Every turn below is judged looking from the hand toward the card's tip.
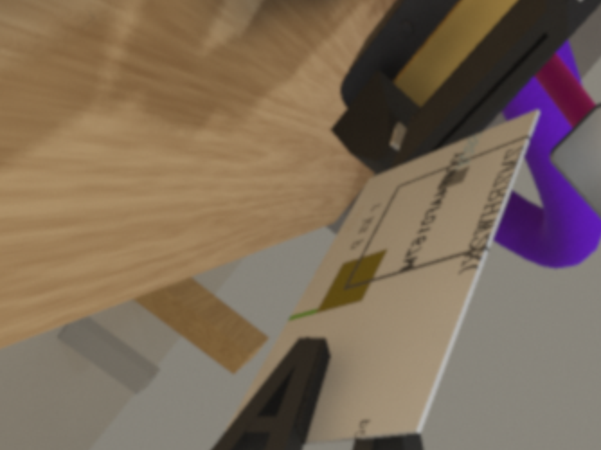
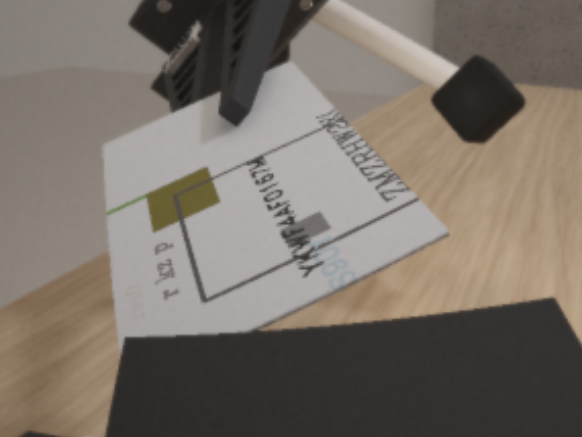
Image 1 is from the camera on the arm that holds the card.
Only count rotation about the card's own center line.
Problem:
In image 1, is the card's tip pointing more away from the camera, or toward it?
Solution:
Away
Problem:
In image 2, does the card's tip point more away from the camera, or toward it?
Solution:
Toward
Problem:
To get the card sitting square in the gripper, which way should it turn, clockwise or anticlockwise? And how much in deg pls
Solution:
Clockwise, 32 degrees
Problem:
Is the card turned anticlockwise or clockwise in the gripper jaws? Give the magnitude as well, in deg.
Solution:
Anticlockwise, 32 degrees
